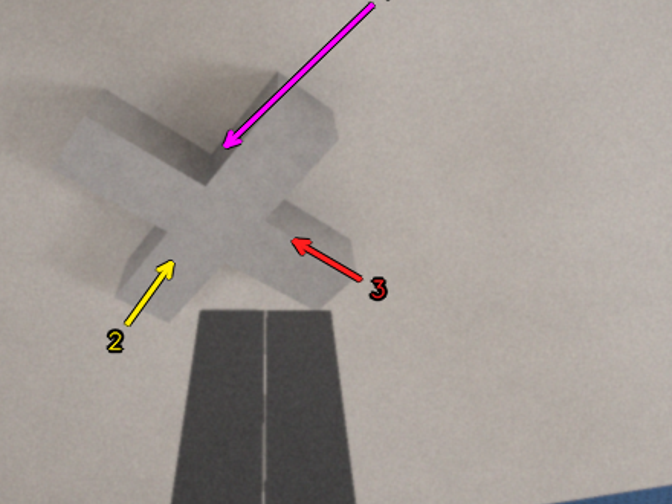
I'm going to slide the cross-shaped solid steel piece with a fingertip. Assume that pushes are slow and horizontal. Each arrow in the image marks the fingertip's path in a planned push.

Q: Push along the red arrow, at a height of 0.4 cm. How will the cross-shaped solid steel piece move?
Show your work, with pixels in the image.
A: The push goes from (359, 279) to (295, 241).
In the image, it goes mostly left.
The center of mass is at (218, 208). Projected to the push's height, it's at (219, 197).
The push's line passes through the center of mass.
Pushing left, through the center of mass, slides it with almost no turn.
Answer: It slides along with almost no turn.
